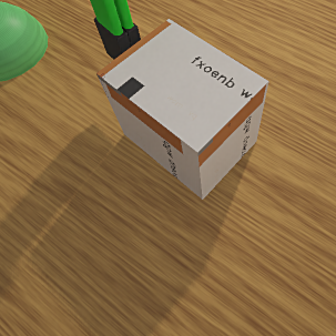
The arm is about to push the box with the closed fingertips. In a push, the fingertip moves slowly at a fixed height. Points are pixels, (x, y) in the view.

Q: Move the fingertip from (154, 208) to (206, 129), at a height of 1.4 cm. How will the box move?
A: It slides, and turns counterclockwise by about 25° (seen from above).
